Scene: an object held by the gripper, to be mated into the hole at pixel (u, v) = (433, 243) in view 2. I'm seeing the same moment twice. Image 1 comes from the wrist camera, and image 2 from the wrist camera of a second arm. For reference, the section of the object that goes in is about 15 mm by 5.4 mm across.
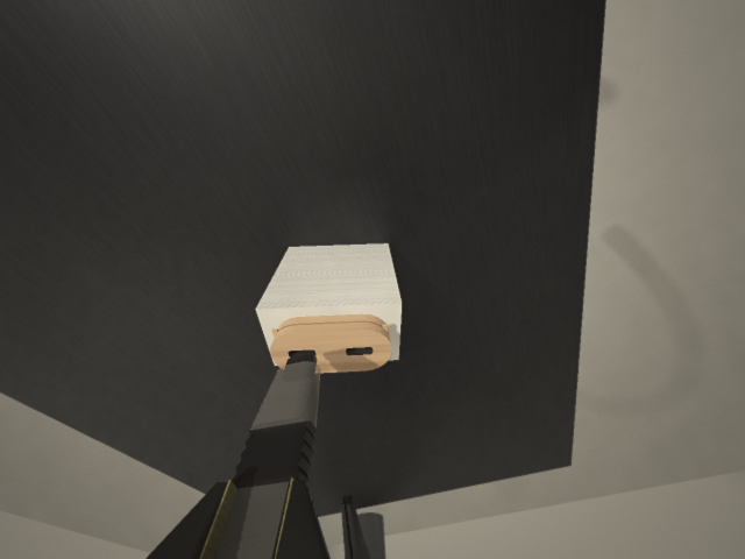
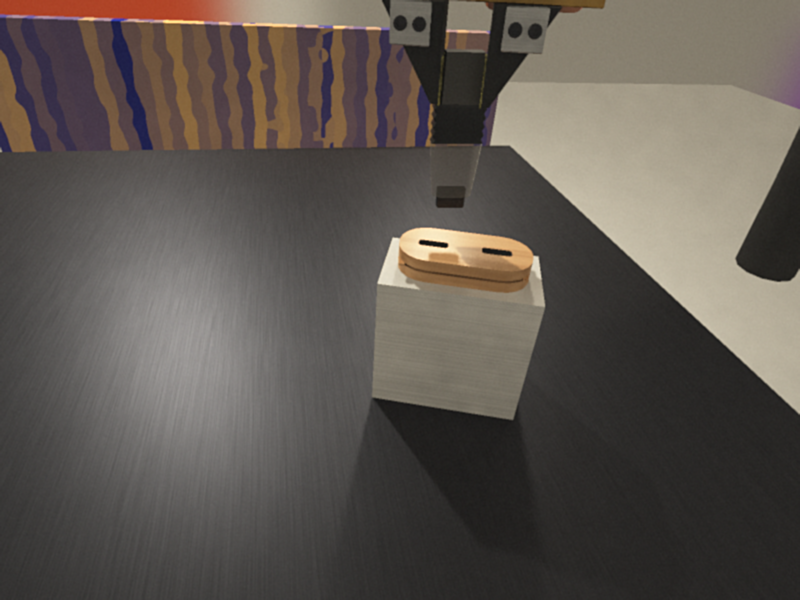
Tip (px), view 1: (302, 359)
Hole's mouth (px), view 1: (302, 354)
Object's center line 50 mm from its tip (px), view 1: (271, 475)
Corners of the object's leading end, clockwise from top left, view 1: (287, 358), (313, 353), (317, 359), (291, 364)
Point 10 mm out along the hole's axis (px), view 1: (298, 368)
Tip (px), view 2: (449, 205)
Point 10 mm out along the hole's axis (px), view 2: (435, 227)
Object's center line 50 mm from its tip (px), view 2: (459, 111)
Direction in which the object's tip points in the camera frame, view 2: [-0.03, 0.82, 0.57]
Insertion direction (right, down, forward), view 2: [-0.06, 0.82, 0.58]
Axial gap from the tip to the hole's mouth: 16.2 mm
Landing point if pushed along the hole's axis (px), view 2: (445, 232)
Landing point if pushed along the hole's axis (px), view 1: (307, 335)
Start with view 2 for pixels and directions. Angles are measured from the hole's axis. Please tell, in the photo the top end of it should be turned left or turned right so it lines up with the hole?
right
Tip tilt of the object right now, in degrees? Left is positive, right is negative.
-2°
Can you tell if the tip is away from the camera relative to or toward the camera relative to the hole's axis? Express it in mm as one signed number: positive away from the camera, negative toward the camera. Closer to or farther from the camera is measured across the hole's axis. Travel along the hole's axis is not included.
+14.2
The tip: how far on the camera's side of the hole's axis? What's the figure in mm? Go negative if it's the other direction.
-14.2
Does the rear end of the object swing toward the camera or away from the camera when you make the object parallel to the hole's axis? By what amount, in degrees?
0°
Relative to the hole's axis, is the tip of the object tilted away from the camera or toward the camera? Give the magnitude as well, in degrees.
0°
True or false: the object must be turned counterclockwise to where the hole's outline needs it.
False
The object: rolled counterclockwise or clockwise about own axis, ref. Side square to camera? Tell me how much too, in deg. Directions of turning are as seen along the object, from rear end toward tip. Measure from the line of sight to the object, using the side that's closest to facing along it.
Counterclockwise, 12°
